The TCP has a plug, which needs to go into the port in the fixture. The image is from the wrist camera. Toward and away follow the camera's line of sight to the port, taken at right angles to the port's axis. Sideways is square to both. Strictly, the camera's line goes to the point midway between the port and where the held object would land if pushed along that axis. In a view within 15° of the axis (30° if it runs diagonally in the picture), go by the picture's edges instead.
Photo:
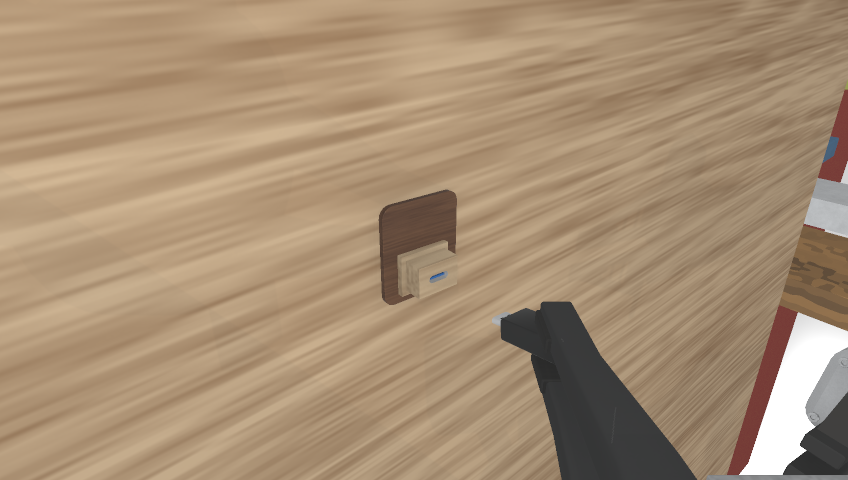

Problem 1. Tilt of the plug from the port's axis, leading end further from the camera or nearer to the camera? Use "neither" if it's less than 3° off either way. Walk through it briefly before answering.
Leading end at (499, 317)
10 mm back along its center line: (519, 325)
If it were straight, that would be at (519, 329)
The difference has a component of 1.4 px nearer to the camera
At about 1.54 px/mm, that's 1.4 / 1.54 = 0.9 mm
Its back end leans asin(0.9 / 10) = 5° that way, so its leading end points further from the camera
So: further
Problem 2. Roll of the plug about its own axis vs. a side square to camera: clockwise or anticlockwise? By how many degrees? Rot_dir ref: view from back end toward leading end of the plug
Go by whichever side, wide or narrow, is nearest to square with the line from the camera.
anticlockwise, 34°
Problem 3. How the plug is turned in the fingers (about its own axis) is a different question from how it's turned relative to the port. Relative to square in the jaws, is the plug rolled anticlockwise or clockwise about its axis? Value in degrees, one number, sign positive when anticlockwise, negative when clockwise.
-2
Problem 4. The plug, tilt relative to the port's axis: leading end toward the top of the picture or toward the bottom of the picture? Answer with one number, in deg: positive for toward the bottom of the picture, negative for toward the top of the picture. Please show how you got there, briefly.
Leading end at (499, 317)
10 mm back along its center line: (519, 325)
If it were straight, that would be at (519, 329)
The difference has a component of 3.4 px toward the top of the picture
At about 2.83 px/mm, that's 3.4 / 2.83 = 1.2 mm
Its back end leans asin(1.2 / 10) = 7° that way, so its leading end points toward the bottom of the picture
So: 7
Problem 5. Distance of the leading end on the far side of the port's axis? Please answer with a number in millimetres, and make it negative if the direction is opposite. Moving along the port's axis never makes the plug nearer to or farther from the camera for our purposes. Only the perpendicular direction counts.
18.2
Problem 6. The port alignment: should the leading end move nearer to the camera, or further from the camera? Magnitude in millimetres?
nearer, 18.2 mm
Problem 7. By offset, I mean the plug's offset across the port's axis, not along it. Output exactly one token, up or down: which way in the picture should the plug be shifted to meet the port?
up
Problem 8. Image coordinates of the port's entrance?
(438, 277)
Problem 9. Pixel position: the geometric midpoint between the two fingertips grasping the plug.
(552, 335)
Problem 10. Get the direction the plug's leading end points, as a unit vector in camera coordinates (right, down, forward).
[-0.62, -0.18, 0.77]
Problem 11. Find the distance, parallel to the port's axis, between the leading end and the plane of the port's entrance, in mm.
19.6 mm
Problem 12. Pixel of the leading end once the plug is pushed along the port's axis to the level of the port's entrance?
(463, 295)
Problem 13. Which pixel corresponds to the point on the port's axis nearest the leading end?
(474, 299)
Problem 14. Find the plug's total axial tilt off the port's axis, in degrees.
9°
